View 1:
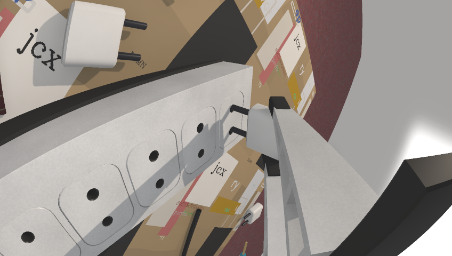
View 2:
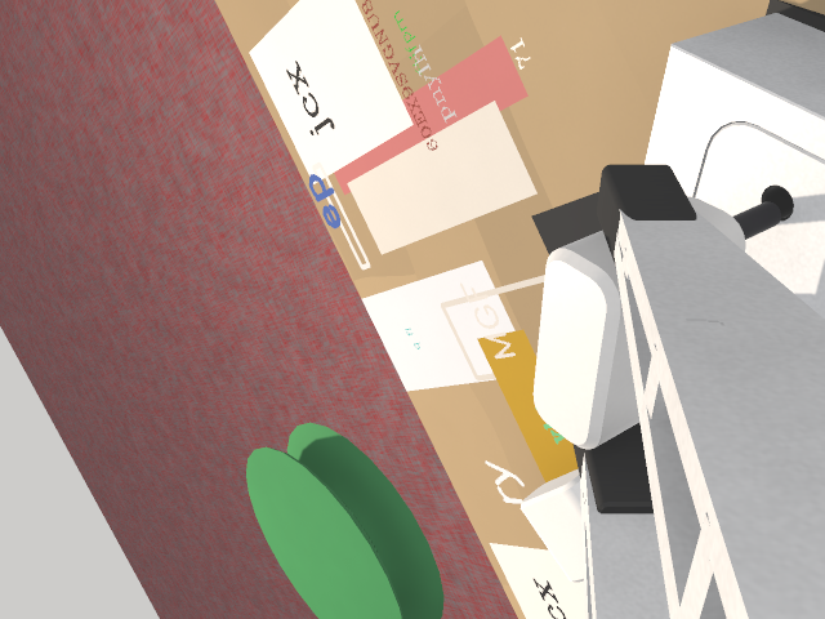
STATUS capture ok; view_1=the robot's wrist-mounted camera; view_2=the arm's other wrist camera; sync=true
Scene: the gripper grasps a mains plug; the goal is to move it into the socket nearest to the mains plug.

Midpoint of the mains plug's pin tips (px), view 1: (232, 118)
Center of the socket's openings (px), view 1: (231, 120)
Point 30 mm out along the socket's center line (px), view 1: (268, 132)
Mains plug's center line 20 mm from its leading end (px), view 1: (255, 127)
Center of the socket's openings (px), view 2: (761, 249)
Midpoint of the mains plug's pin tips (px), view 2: (759, 261)
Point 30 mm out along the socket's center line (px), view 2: (638, 307)
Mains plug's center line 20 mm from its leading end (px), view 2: (683, 298)
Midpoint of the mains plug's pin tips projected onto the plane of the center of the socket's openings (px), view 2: (760, 260)
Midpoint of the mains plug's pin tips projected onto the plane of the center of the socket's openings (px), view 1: (231, 118)
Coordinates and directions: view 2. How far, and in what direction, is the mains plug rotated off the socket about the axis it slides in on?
5 degrees counterclockwise
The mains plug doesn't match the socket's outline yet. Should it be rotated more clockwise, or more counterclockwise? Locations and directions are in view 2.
It should be rotated more clockwise.
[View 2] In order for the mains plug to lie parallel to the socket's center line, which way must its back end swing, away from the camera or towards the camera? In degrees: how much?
2 degrees away
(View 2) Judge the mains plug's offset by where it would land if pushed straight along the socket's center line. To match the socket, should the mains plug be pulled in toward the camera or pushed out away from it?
Pulled in
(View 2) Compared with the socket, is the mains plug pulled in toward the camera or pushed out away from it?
Pushed out
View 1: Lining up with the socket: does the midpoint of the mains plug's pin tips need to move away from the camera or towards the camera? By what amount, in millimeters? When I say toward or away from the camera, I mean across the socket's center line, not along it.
1.6 mm away
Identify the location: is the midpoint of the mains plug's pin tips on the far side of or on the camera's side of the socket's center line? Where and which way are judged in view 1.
Camera's side
